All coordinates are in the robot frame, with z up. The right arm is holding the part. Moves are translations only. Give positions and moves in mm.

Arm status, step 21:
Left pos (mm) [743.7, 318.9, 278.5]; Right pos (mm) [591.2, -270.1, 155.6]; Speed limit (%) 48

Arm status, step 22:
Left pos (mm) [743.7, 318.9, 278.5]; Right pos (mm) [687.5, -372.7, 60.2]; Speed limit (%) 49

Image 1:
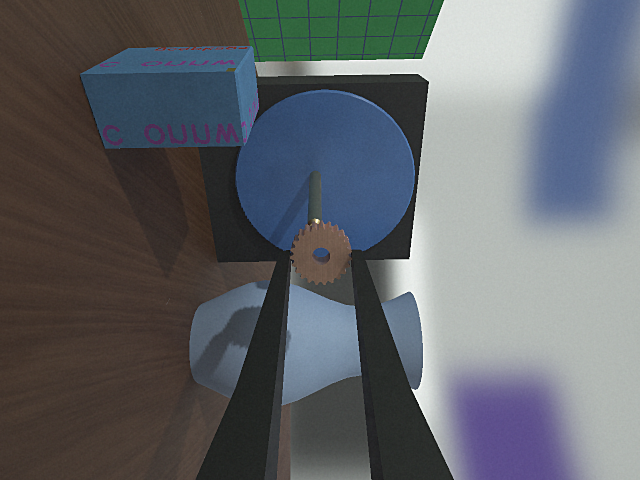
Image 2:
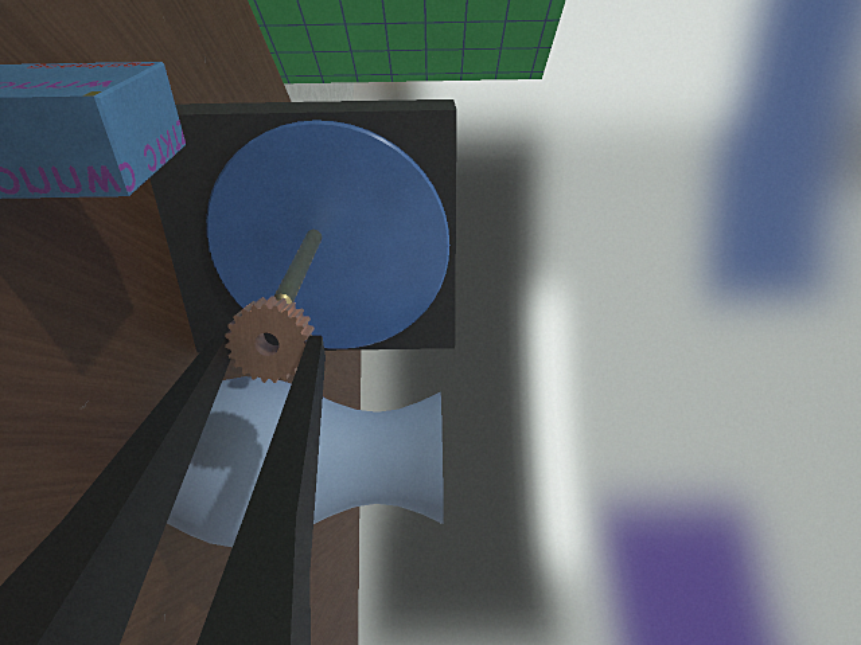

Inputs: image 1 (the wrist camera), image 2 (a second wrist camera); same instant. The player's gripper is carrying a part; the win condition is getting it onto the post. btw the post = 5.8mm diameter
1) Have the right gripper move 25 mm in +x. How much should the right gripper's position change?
[25.0, 0.0, 0.0]
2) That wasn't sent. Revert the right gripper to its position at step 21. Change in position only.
[-96.3, 102.6, 95.4]
